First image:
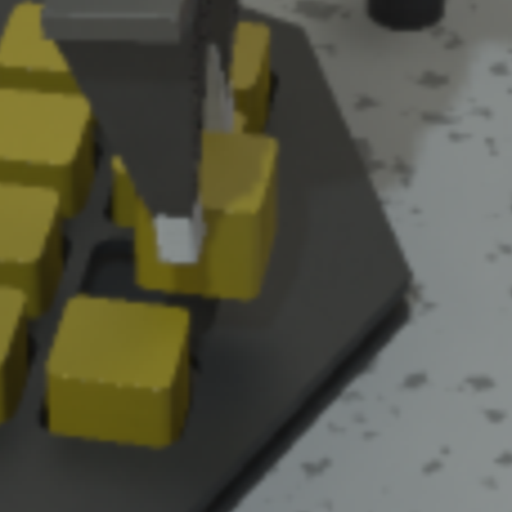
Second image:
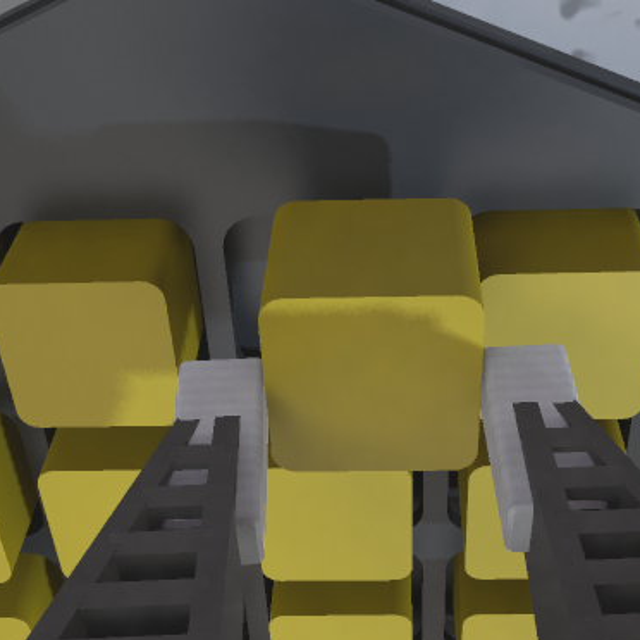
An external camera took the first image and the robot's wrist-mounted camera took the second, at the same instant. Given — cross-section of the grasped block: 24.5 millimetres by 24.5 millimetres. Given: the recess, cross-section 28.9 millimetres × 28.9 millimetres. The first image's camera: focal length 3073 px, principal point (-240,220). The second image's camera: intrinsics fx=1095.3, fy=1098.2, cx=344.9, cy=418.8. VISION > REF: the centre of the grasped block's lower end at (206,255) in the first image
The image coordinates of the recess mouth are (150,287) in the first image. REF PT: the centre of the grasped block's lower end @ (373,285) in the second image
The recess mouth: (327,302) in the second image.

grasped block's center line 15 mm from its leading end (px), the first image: (206,197)
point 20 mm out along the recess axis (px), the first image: (149,211)
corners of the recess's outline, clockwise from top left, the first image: (95,236), (232,251), (208,340), (67,323)
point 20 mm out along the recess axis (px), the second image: (321,383)
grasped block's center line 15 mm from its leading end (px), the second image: (373,352)
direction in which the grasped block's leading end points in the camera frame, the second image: [0.03, -0.62, 0.78]
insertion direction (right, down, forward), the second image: [0.03, -0.62, 0.78]
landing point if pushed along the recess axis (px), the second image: (374,224)
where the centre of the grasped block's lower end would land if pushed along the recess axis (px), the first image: (206,316)

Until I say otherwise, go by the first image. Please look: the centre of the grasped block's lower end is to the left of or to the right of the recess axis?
right

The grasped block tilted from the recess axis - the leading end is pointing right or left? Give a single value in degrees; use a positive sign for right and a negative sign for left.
0

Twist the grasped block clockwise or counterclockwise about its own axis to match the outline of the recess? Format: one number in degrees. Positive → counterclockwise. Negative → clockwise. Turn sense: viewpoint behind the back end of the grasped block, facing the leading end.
0

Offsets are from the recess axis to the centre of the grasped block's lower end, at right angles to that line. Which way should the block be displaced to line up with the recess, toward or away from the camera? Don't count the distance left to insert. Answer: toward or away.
away

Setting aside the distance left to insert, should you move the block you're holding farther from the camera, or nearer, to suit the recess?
Farther

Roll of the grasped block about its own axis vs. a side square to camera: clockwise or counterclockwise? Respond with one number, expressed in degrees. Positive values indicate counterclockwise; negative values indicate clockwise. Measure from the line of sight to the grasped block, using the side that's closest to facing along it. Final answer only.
-10
